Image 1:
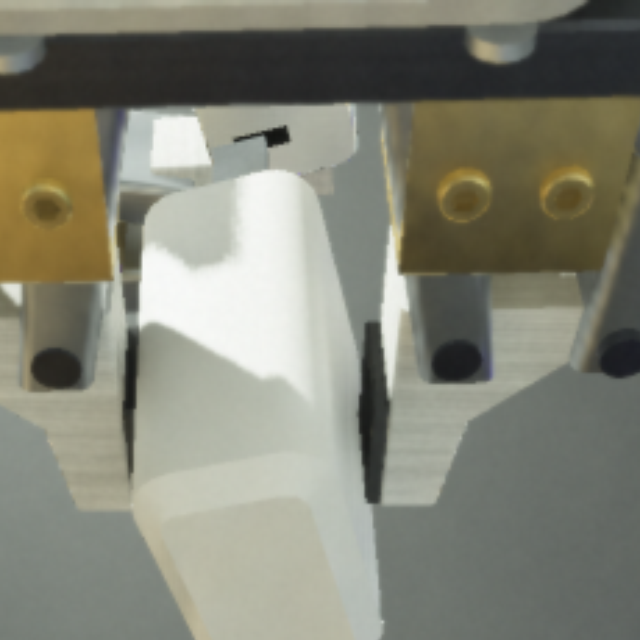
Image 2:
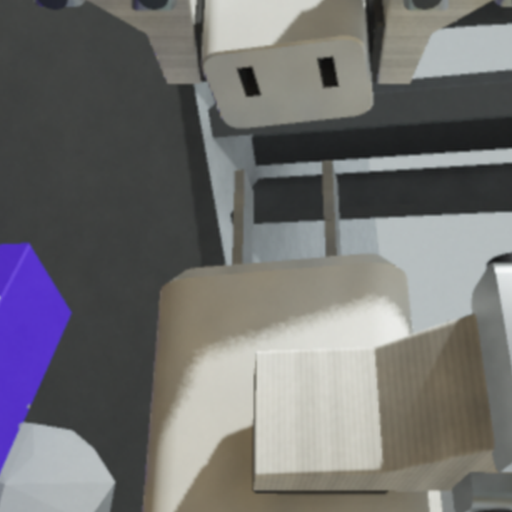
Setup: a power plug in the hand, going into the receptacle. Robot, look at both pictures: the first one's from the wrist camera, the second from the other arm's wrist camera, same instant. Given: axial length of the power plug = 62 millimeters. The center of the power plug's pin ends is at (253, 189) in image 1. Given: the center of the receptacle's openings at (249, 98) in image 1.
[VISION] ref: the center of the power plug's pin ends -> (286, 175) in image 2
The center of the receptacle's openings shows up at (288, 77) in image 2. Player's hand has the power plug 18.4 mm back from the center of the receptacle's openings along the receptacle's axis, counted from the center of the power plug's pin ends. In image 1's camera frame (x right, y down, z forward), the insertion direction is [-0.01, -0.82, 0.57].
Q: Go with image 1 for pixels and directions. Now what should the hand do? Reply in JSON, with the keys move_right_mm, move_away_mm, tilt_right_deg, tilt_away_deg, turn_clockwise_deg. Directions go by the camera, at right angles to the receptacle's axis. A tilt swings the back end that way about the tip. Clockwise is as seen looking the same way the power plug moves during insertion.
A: {"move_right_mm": -0.1, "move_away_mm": -0.4, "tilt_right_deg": 0, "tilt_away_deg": 0, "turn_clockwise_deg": 0}
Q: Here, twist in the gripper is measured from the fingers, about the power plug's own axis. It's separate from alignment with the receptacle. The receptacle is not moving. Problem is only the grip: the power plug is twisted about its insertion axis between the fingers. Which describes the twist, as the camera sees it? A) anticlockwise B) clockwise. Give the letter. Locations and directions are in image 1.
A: A
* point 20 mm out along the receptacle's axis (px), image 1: (252, 194)
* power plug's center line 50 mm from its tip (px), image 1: (262, 499)
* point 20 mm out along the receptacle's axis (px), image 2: (289, 184)
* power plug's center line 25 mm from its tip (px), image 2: (288, 337)
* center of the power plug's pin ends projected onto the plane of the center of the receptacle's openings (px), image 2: (285, 77)
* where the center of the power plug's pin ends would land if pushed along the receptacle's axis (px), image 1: (250, 101)
